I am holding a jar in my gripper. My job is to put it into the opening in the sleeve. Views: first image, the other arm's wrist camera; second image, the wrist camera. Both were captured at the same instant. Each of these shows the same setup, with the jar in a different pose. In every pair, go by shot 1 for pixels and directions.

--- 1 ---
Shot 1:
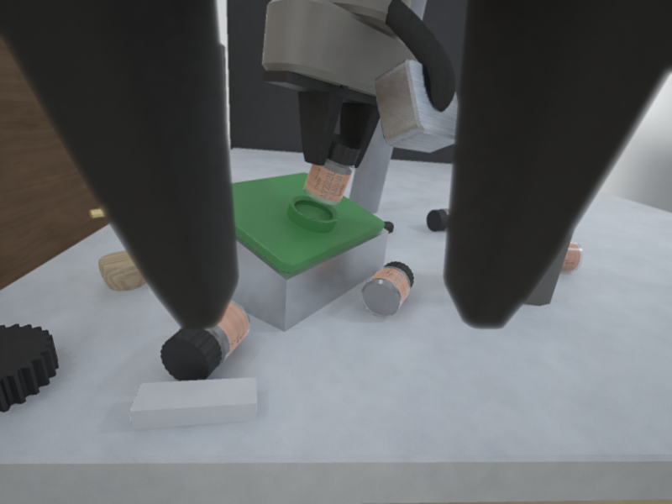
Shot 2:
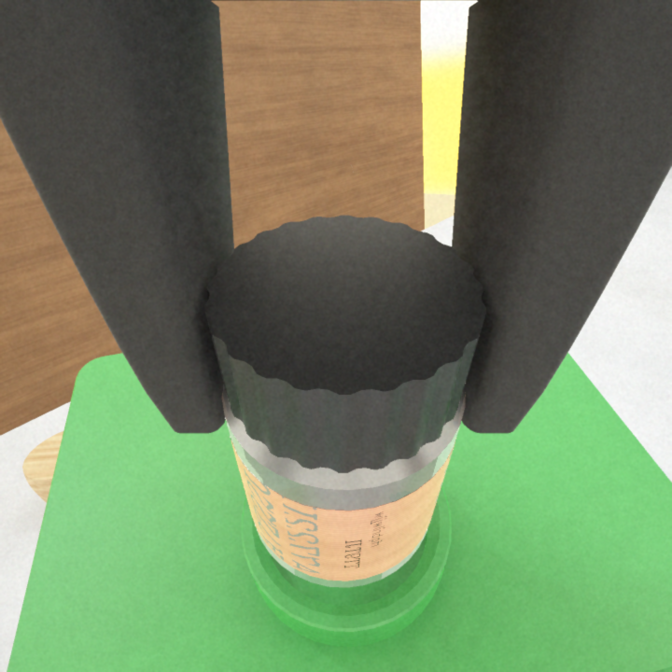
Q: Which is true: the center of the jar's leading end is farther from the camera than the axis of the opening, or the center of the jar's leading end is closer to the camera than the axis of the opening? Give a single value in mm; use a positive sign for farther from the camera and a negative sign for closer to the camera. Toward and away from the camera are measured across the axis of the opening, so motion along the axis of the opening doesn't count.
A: -2.2
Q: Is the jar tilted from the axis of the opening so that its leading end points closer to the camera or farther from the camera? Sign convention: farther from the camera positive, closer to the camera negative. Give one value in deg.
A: -2
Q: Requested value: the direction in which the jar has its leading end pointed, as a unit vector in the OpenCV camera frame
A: [-0.36, 0.80, 0.48]
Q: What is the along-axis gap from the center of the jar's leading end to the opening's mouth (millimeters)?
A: 11.2 mm

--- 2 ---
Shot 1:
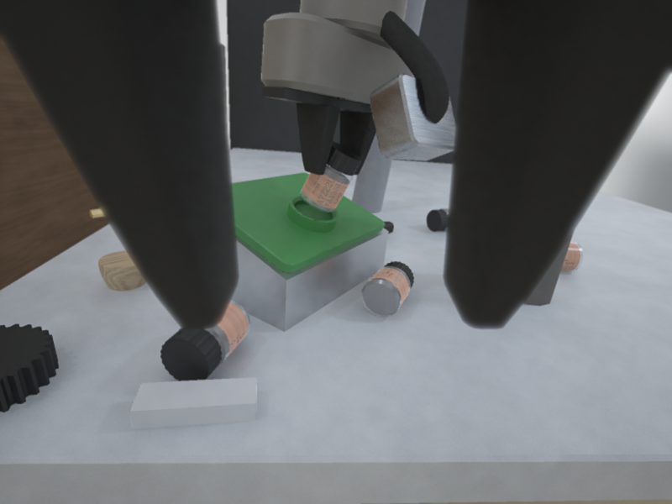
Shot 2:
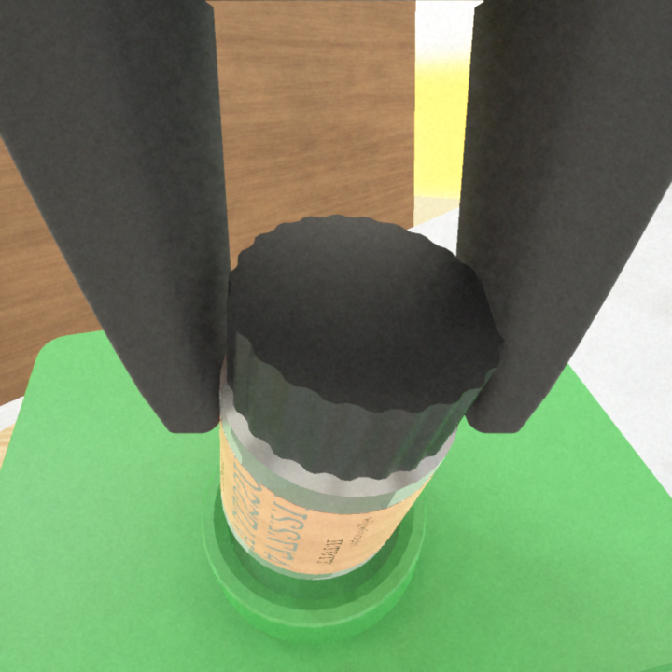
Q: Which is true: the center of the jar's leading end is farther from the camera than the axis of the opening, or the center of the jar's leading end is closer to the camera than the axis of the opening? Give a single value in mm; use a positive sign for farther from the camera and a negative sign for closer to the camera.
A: -0.7
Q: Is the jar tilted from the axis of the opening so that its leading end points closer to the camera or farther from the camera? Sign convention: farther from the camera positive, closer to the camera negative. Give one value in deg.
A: -5
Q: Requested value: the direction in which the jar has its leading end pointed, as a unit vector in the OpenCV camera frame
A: [-0.48, 0.78, 0.40]
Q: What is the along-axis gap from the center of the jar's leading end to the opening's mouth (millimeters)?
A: 4.8 mm

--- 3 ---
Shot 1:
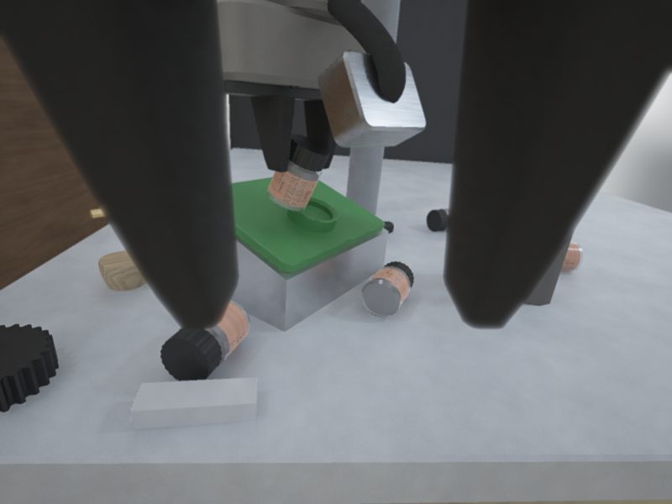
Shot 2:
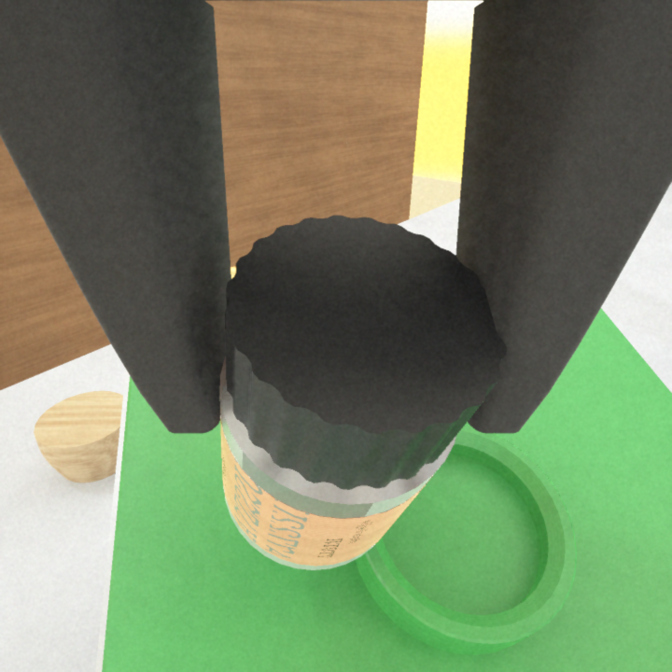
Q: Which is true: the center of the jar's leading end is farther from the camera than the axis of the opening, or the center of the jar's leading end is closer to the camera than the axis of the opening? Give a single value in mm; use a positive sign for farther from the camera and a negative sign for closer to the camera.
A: -17.2
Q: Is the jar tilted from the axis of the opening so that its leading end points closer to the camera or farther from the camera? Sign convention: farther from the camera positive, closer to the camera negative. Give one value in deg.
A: -1
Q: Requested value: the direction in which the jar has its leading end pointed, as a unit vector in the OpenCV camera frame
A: [-0.43, 0.77, 0.47]
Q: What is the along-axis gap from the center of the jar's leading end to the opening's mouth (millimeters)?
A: 5.8 mm

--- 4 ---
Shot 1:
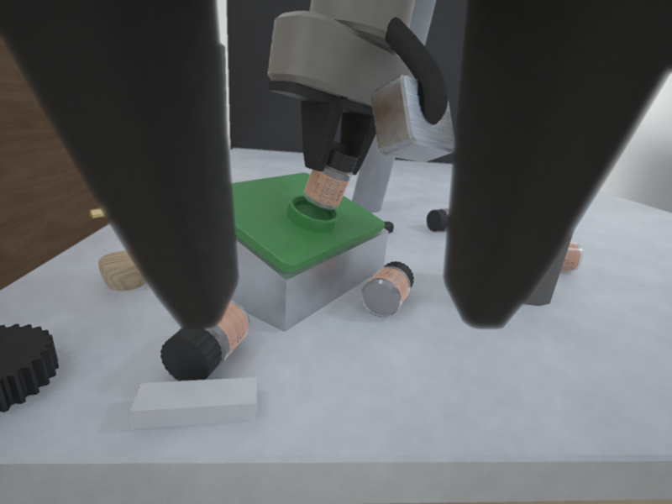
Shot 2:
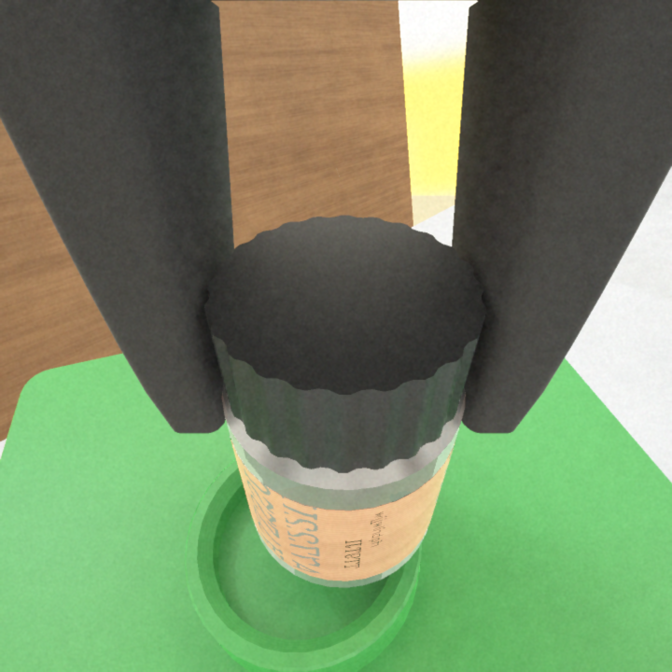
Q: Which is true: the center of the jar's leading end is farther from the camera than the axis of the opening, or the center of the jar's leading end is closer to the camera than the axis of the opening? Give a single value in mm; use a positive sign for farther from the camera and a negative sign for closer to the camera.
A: 7.3
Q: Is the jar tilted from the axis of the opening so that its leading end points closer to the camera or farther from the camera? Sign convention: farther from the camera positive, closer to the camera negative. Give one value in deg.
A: -2
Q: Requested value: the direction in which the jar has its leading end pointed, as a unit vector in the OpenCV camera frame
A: [-0.38, 0.80, 0.46]
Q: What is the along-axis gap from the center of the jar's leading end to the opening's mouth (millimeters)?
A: 3.3 mm

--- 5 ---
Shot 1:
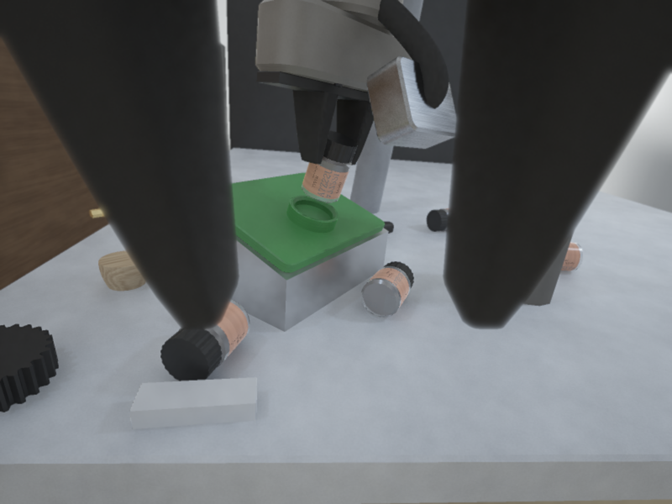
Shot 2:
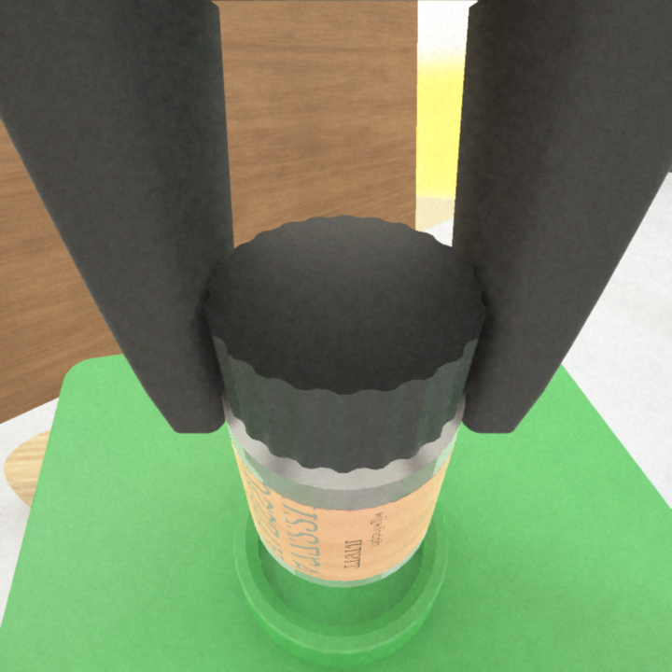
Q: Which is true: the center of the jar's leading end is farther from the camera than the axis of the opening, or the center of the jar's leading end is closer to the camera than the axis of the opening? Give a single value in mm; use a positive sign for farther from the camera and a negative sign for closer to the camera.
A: 0.0
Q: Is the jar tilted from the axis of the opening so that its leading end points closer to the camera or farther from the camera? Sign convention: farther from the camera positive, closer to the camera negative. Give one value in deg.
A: 0
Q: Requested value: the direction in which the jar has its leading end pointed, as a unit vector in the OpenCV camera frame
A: [-0.33, 0.80, 0.50]
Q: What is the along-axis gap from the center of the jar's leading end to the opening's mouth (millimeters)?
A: 11.5 mm
